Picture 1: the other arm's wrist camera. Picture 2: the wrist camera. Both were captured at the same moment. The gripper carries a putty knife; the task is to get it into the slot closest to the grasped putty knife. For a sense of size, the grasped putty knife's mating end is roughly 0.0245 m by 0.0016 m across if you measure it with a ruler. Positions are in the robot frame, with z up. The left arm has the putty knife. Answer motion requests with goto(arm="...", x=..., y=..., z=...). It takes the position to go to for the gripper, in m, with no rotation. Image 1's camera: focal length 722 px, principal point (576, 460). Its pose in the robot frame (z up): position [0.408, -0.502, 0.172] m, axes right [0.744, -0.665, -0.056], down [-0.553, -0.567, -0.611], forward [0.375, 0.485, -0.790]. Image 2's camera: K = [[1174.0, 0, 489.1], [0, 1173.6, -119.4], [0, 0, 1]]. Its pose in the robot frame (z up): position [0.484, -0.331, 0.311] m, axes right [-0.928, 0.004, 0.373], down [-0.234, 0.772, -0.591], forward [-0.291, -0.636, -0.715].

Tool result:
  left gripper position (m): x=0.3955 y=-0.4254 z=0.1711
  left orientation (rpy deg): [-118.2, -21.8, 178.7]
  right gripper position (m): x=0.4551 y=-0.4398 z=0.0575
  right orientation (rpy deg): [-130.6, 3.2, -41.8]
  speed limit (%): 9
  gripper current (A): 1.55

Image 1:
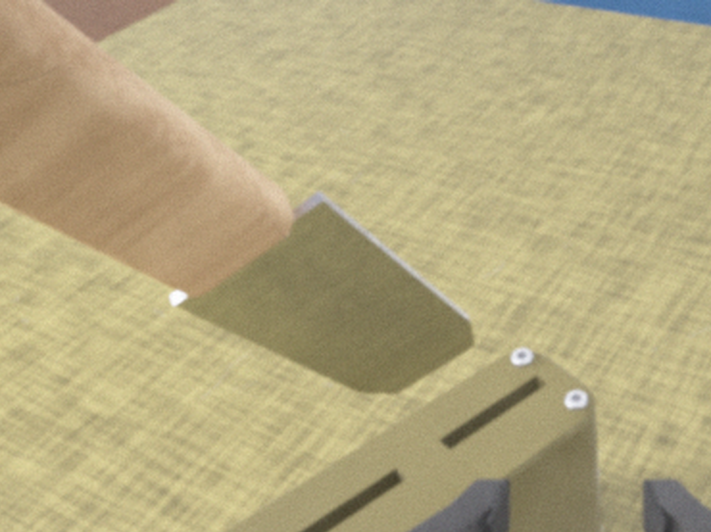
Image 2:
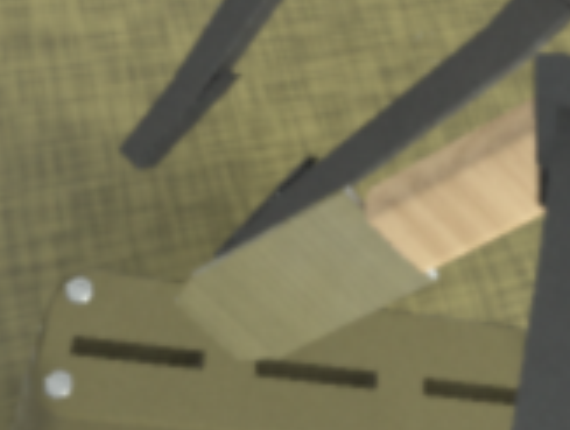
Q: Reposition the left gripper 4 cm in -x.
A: goto(arm="left", x=0.3555, y=-0.4254, z=0.1711)
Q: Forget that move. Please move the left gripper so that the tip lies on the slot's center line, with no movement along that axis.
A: goto(arm="left", x=0.4058, y=-0.4259, z=0.1711)
